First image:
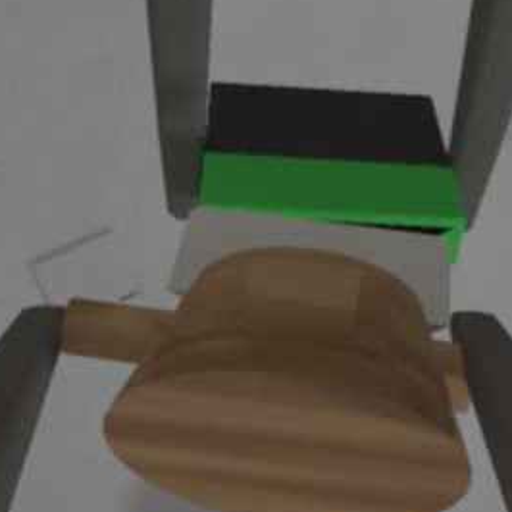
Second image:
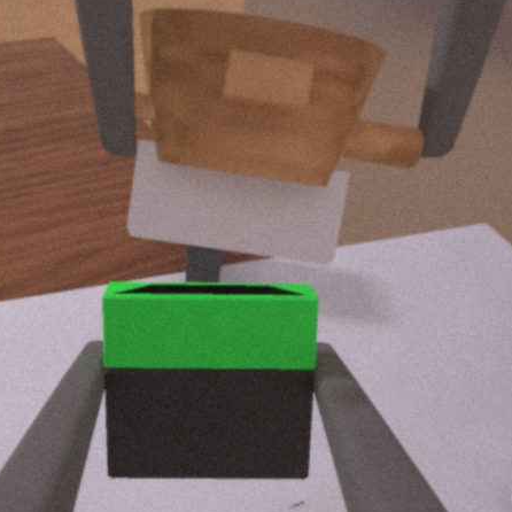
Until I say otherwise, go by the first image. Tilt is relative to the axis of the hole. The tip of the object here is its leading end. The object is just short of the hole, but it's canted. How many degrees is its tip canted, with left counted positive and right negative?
-9°
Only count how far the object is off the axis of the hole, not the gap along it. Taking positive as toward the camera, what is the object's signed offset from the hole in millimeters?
+8 mm
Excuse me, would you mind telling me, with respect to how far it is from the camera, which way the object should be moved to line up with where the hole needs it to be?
Farther from the camera
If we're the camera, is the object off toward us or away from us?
toward us
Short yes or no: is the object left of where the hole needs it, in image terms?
Yes
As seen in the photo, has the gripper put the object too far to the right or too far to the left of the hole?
It has put it too far to the left.
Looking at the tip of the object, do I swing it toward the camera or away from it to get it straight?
Away
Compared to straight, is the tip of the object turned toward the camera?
Yes
